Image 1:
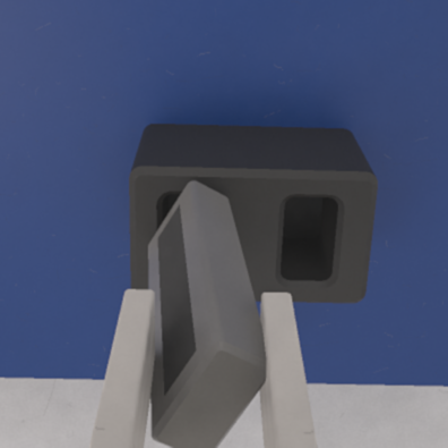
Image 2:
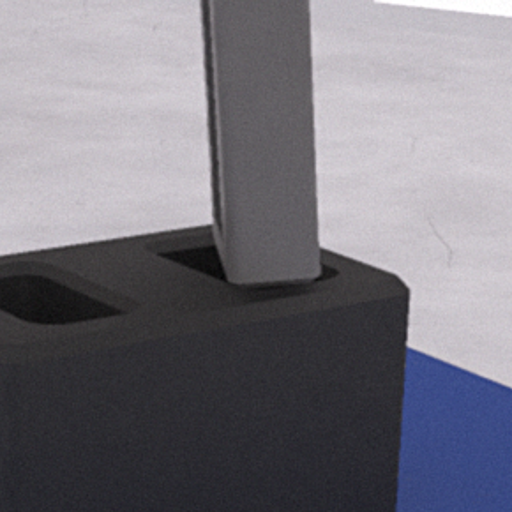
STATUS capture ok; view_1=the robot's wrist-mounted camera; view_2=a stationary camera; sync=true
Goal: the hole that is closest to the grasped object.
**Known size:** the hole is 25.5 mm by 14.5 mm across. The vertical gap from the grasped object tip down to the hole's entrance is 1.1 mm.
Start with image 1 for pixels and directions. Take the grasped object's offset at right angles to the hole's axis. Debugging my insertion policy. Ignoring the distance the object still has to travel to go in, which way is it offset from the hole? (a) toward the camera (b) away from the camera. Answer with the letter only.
a

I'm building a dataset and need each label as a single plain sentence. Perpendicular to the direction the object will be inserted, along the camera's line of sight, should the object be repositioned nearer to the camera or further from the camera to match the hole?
It should be repositioned further from the camera.

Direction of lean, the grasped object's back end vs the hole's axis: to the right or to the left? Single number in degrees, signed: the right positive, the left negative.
6

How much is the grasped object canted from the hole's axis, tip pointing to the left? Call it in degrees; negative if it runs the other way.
6

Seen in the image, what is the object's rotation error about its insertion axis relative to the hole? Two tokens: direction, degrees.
clockwise 30

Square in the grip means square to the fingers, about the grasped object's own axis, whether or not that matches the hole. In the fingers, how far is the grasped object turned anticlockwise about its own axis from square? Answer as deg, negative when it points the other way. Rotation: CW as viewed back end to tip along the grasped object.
-30

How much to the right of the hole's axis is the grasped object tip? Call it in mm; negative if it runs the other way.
-0.6
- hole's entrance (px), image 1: (188, 239)
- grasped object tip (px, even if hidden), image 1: (188, 222)
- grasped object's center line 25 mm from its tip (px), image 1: (194, 272)
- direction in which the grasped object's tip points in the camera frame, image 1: [-0.11, -0.33, 0.94]
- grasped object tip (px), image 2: (265, 260)
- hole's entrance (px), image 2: (239, 259)
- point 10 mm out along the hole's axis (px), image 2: (242, 188)
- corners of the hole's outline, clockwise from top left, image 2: (145, 245), (227, 232), (337, 274), (252, 288)
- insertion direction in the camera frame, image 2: [-0.03, 0.93, 0.37]
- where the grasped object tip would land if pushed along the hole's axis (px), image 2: (265, 268)
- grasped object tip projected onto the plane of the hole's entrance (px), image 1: (188, 220)
